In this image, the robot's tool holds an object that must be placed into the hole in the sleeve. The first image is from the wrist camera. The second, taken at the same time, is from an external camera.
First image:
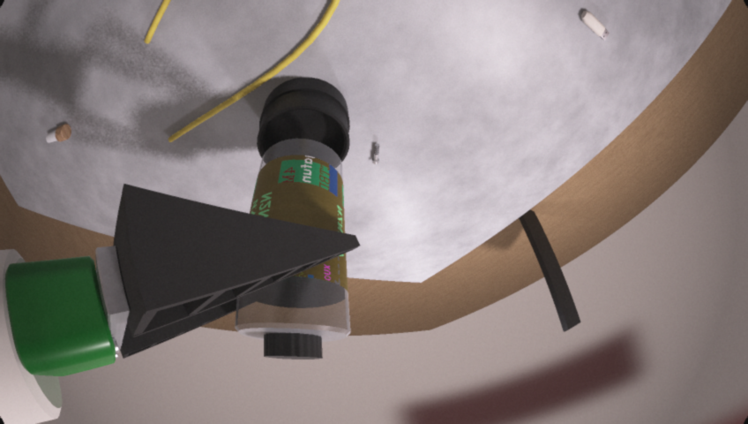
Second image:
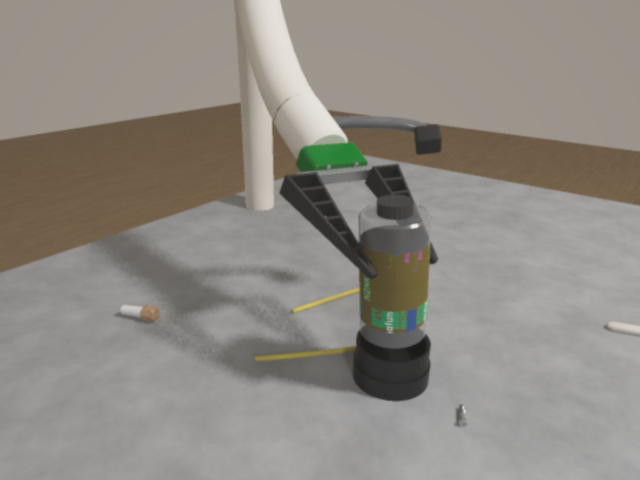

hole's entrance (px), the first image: (303, 146)
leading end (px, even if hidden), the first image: (301, 168)
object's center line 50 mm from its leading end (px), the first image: (296, 223)
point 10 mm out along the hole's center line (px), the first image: (302, 154)
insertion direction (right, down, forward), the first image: [-0.15, -0.81, 0.57]
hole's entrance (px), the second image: (393, 340)
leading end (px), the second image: (392, 330)
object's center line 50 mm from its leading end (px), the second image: (393, 285)
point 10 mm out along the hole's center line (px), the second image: (393, 331)
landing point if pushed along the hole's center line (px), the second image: (391, 344)
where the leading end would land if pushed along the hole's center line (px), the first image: (302, 154)
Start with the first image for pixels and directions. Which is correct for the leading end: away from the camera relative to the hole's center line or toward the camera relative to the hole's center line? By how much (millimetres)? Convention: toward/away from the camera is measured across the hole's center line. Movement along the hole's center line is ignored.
away, 8.6 mm
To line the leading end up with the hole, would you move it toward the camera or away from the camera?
toward
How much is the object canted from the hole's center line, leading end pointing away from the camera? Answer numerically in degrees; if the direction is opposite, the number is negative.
-2
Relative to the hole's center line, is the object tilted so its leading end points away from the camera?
no
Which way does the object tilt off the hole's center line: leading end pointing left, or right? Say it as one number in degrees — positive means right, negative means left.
3
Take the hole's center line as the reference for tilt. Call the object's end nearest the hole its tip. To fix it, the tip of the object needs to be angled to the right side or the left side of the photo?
It needs to be angled to the left side.
